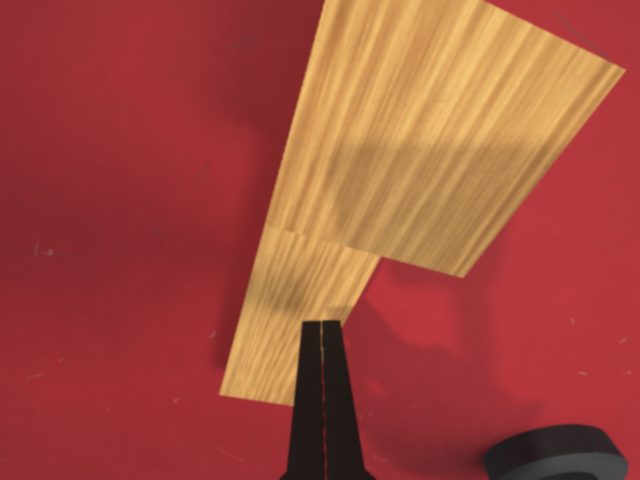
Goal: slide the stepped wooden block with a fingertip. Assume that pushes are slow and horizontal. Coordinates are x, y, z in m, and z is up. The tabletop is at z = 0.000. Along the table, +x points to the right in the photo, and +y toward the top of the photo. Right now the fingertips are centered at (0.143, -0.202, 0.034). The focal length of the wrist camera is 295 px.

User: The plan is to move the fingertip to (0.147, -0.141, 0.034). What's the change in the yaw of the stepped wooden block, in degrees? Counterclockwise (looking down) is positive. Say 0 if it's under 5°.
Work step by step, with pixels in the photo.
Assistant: The push goes from (321, 341) to (341, 156).
In the photo, it goes mostly up.
The center of mass is at (326, 240). Projected to the push's height, it's at (329, 276).
The push's line passes through the center of mass.
Pushing up, through the center of mass, slides it with almost no turn.
Answer: 0
